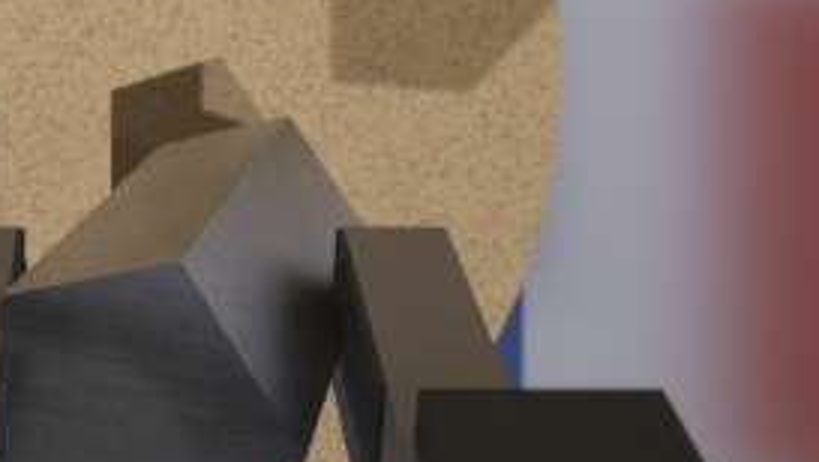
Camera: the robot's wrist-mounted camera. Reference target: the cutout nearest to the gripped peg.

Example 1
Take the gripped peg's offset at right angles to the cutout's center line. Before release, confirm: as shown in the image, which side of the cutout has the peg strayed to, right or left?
Right

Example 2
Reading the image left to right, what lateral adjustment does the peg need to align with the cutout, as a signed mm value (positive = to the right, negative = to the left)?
-7.0 mm

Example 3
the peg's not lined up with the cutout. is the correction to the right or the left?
to the left

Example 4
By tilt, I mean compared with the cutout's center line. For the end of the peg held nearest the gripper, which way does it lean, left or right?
left

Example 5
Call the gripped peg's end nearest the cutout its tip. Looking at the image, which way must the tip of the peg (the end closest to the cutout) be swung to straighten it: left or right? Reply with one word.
left

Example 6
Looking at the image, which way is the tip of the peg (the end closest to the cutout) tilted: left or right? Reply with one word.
right
